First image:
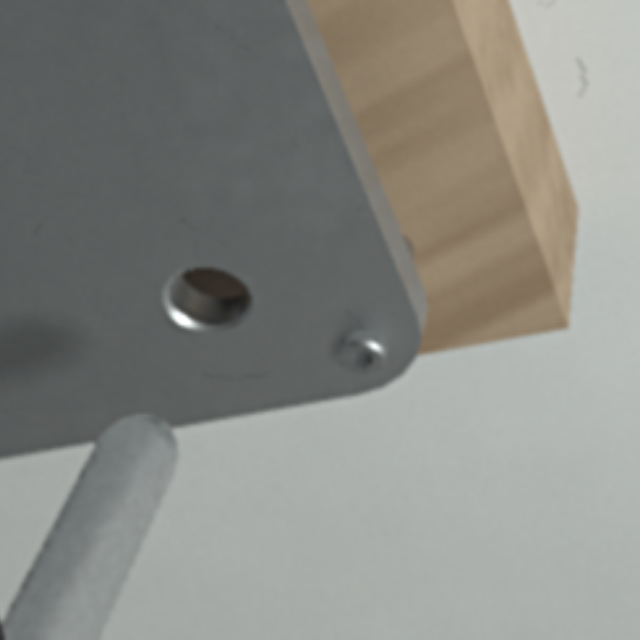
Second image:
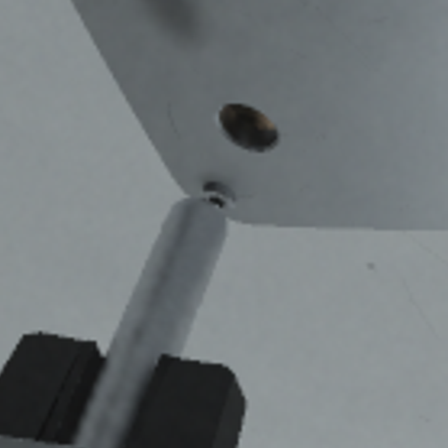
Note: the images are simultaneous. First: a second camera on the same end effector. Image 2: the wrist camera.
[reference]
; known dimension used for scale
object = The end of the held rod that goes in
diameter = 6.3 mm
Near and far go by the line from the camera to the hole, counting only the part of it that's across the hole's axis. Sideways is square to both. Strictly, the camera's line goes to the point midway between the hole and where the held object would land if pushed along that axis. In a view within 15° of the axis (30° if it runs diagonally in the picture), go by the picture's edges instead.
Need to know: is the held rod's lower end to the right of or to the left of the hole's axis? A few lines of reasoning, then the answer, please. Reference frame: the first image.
Leading end at (150, 427), hole at (207, 299)
Gap along the axis ≈ 12.0 mm
Pushed straight in, it lands at (199, 300)
Its miss has a component of 7.5 px to the left
Scale that way ≈ 12.07 px/mm
Offset = 7.5 / 12.07 = 0.6 mm
Answer: Left
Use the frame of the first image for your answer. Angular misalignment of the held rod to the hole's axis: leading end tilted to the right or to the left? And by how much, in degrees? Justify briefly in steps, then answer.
Leading end at (150, 427)
10 mm back along its center line: (91, 547)
If it were straight, that would be at (101, 554)
The difference has a component of 11.7 px to the left
At about 14.68 px/mm, that's 11.7 / 14.68 = 0.8 mm
Its back end leans asin(0.8 / 10) = 5° that way, so its leading end points to the right
Answer: Right, 5 deg
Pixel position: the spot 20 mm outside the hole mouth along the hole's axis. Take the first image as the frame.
(121, 526)
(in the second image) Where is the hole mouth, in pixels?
(246, 128)
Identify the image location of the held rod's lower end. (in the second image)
(205, 205)
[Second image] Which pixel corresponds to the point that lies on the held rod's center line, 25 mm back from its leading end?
(124, 403)
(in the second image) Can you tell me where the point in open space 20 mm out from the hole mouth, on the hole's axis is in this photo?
(179, 270)
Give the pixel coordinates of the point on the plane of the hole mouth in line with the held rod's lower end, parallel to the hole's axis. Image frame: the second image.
(244, 123)
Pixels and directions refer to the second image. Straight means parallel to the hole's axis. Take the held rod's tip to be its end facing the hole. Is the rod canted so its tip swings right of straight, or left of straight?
Left
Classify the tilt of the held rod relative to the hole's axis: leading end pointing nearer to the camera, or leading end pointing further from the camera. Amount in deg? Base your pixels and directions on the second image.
Further, 5 deg
